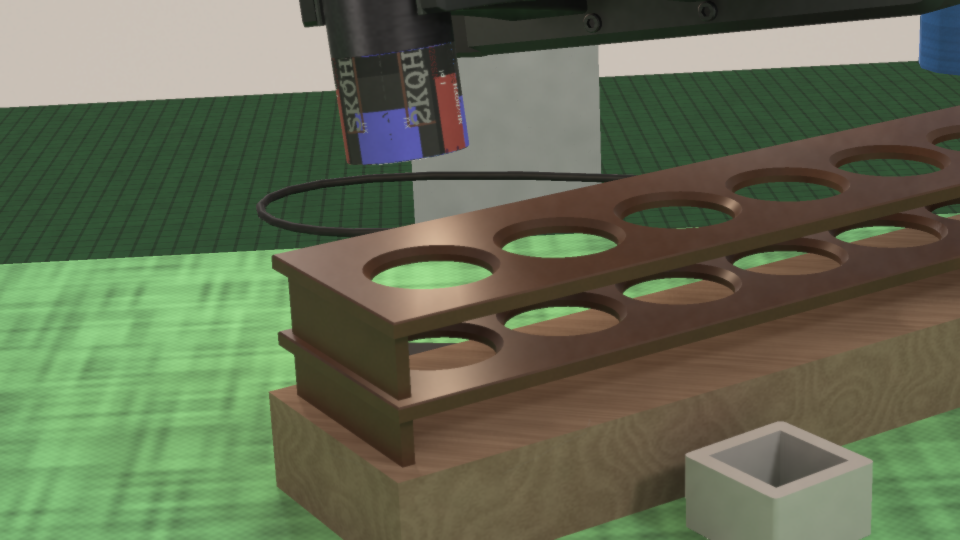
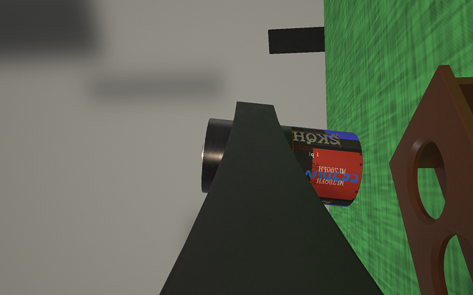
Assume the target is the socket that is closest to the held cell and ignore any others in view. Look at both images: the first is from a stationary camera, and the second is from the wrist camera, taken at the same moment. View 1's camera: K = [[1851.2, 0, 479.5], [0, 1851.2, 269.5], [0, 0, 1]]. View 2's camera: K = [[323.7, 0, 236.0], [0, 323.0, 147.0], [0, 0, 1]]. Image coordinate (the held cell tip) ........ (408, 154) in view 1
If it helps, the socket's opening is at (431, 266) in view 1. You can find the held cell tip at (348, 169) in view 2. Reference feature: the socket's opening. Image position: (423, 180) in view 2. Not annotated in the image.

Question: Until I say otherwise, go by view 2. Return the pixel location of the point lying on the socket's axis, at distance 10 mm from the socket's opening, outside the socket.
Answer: (392, 179)
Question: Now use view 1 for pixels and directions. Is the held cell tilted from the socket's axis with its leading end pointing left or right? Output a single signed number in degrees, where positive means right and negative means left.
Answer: 5.2
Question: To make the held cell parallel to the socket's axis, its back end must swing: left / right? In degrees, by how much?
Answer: 5.2° right
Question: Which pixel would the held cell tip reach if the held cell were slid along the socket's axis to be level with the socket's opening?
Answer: (414, 266)
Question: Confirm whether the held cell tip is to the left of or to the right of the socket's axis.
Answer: Left
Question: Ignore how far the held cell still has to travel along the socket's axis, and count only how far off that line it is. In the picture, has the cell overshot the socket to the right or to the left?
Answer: It has overshot to the left.
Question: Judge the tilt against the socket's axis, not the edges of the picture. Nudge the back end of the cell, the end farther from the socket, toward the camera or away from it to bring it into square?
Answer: Toward the camera
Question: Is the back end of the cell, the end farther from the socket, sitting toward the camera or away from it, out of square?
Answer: Away from it
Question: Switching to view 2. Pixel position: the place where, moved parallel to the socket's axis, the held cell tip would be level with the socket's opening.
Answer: (423, 169)
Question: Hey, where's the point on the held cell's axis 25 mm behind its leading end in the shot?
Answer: (277, 162)
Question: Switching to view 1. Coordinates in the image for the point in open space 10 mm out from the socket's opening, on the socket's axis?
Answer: (429, 221)
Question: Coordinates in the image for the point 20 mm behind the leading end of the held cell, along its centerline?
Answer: (394, 60)
